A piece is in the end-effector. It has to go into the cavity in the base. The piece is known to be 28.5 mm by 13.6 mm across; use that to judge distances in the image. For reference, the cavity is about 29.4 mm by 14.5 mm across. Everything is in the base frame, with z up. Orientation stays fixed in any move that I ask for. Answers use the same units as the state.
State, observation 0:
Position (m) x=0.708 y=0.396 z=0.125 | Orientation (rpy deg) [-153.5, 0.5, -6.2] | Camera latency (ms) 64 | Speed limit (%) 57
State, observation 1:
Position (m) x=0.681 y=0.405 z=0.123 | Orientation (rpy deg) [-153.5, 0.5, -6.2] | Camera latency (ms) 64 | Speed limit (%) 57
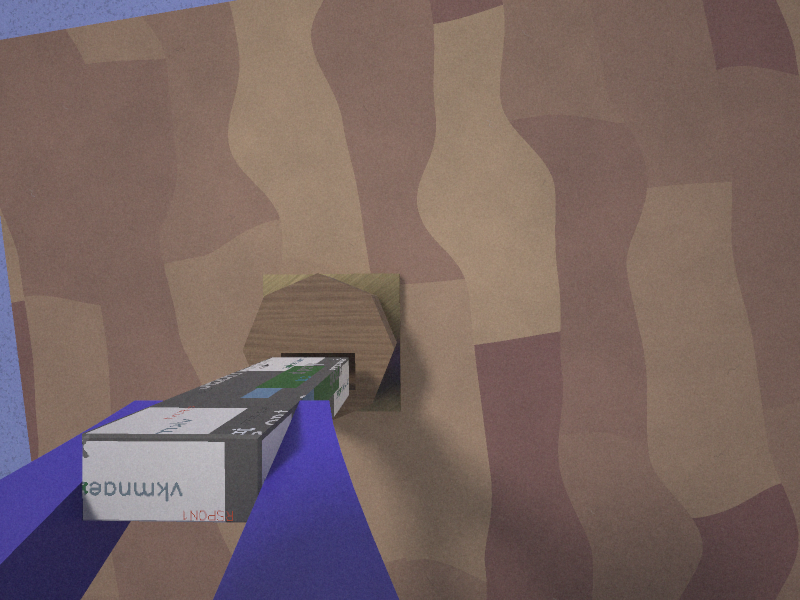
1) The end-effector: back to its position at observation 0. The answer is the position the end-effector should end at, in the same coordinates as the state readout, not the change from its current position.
x=0.708 y=0.396 z=0.125
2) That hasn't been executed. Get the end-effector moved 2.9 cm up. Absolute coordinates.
x=0.681 y=0.405 z=0.152
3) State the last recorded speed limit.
57%
